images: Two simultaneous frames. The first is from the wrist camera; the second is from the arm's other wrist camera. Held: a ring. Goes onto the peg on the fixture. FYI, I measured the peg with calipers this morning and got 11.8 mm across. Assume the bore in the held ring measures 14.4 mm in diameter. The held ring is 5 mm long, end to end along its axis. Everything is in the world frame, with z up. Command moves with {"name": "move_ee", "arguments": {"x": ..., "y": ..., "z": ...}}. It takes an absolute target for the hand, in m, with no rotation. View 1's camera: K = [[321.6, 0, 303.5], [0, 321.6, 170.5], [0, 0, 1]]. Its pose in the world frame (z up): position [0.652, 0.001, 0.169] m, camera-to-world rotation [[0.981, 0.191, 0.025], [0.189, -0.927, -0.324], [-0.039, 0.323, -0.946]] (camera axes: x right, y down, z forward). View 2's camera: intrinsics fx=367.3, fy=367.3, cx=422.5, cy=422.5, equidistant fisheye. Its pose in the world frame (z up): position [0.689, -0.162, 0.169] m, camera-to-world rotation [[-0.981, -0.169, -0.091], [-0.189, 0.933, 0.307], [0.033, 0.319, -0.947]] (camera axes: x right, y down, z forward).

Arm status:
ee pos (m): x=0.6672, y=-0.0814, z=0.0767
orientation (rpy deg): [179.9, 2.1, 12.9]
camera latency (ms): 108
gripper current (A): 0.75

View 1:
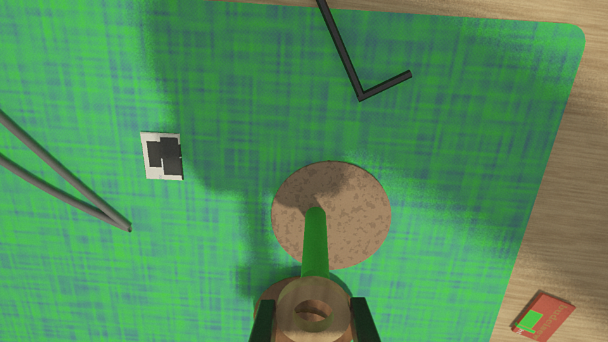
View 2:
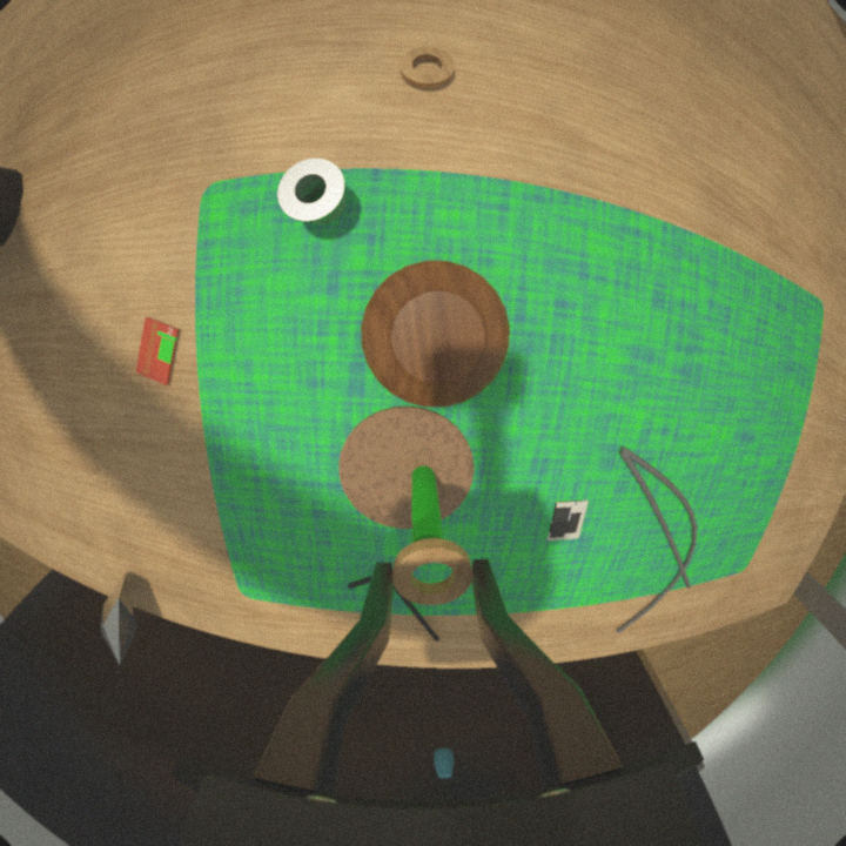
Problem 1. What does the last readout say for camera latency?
108 ms
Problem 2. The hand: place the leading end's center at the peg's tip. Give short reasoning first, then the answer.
Now at x=0.6672, y=-0.0814, z=0.0767
Move by x=0.0005, y=0.0007, z=-0.0126
x: 0.6672 + 0.0005 = 0.6677
y: -0.0814 + 0.0007 = -0.0807
z: 0.0767 - 0.0126 = 0.0641
So: {"name": "move_ee", "arguments": {"x": 0.6677, "y": -0.0807, "z": 0.0641}}
